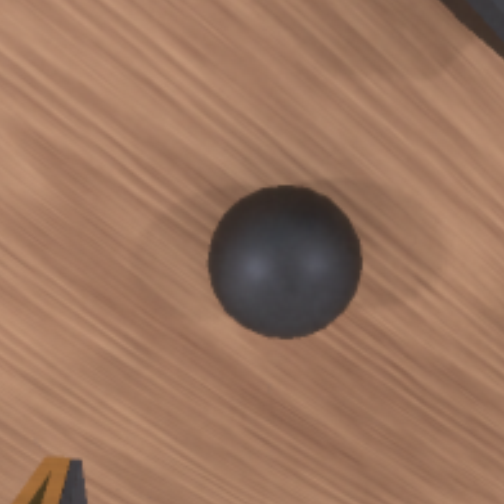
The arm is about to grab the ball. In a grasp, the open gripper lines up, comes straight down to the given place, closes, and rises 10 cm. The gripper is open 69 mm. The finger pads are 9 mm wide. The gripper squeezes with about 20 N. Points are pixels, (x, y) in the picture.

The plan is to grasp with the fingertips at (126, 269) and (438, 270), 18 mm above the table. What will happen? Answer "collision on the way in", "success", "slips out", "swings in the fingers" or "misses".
success
